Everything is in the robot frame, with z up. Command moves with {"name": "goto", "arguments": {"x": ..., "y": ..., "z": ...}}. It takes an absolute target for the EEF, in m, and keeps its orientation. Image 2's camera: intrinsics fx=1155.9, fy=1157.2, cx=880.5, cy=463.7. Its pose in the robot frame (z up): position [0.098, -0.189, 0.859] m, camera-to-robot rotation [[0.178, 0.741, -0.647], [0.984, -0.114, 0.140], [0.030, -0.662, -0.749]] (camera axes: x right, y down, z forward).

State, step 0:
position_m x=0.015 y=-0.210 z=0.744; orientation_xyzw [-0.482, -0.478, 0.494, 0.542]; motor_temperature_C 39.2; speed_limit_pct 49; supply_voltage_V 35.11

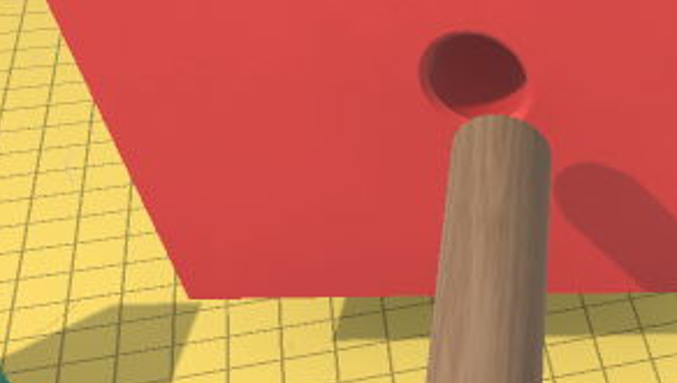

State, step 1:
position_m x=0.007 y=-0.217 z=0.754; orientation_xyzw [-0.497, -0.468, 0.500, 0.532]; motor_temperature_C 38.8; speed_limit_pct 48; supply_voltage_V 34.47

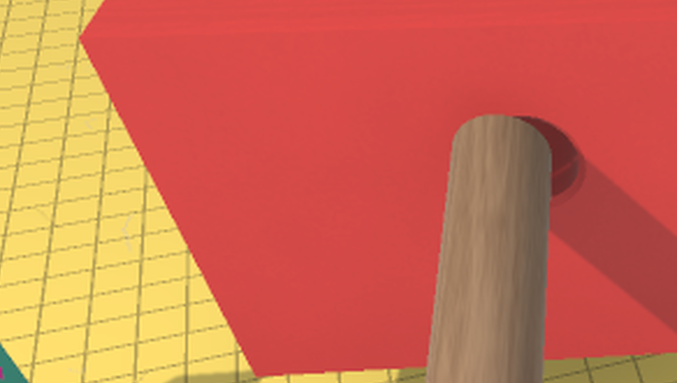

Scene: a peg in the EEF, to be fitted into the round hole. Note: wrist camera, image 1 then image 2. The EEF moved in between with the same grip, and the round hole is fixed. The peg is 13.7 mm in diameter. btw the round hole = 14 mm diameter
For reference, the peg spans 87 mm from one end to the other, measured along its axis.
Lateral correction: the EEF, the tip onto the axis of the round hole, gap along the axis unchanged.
{"name": "goto", "arguments": {"x": 0.007, "y": -0.214, "z": 0.750}}
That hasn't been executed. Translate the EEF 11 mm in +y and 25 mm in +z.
{"name": "goto", "arguments": {"x": 0.007, "y": -0.206, "z": 0.779}}
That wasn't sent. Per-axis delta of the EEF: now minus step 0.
x=-0.008 y=-0.007 z=0.010
